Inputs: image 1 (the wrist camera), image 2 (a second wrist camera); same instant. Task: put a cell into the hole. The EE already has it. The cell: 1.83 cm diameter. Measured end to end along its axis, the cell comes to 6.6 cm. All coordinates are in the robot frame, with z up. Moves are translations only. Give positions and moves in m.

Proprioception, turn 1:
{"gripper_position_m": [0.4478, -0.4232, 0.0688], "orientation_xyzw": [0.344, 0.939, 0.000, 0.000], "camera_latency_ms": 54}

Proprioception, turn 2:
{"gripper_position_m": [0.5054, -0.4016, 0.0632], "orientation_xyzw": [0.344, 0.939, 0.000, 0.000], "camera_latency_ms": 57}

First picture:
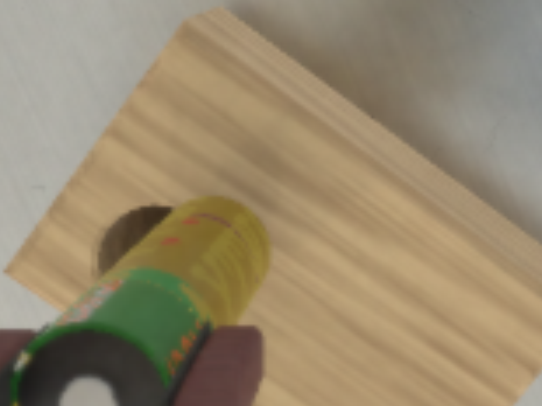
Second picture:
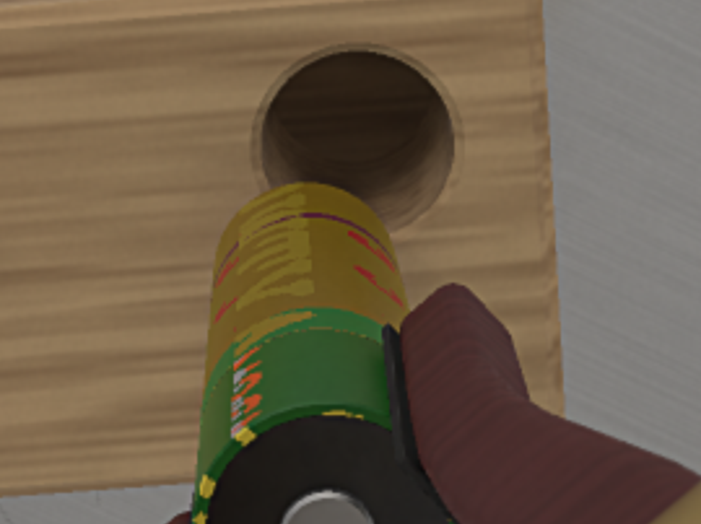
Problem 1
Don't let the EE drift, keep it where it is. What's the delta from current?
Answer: [0.0000, 0.0000, 0.0000]

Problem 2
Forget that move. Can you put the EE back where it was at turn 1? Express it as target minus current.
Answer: [-0.0576, -0.0216, 0.0056]
